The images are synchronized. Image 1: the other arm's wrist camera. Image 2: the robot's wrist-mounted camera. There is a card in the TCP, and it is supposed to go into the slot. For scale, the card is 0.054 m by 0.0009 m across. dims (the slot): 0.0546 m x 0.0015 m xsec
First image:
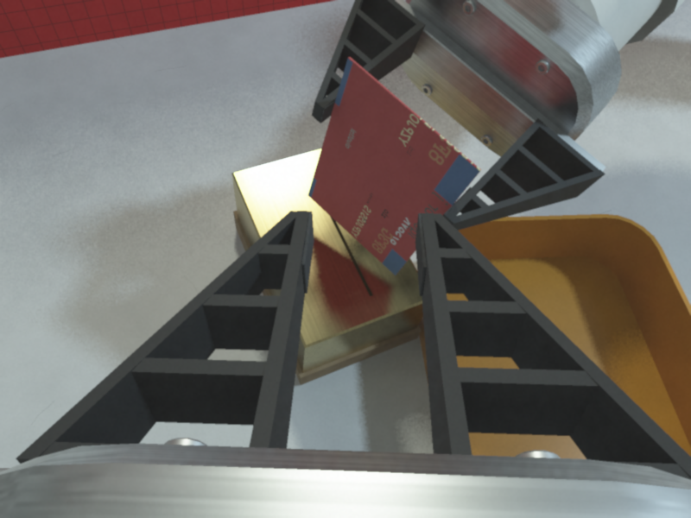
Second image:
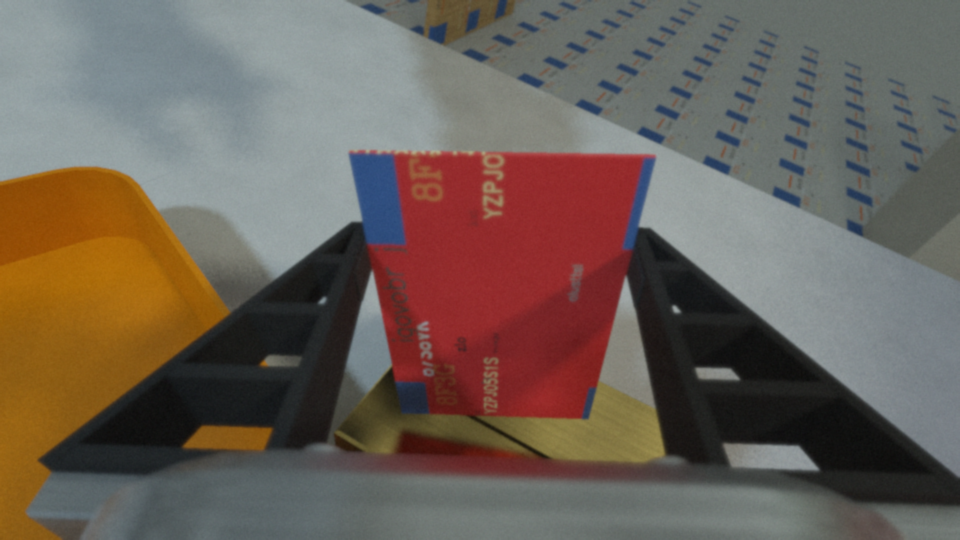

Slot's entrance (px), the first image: (346, 246)
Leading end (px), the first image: (351, 234)
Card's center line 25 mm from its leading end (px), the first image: (364, 208)
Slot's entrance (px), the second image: (491, 427)
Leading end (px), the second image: (494, 415)
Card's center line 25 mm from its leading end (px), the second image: (495, 363)
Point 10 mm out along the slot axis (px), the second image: (496, 409)
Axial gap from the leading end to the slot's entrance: 9.2 mm
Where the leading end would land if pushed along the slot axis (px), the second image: (489, 431)
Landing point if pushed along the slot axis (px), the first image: (349, 244)

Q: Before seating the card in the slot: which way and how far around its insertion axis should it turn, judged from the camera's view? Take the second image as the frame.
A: clockwise 25°

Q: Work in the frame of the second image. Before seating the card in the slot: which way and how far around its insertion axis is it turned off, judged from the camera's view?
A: counterclockwise 25°

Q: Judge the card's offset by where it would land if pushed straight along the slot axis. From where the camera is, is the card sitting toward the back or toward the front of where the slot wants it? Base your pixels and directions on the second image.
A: front

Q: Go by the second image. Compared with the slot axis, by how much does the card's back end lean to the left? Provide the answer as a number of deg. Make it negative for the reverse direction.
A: 8

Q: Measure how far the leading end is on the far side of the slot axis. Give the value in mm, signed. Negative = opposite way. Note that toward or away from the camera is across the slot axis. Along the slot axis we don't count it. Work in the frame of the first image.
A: 1.0

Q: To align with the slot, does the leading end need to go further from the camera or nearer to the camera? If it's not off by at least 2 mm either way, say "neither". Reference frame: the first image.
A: neither
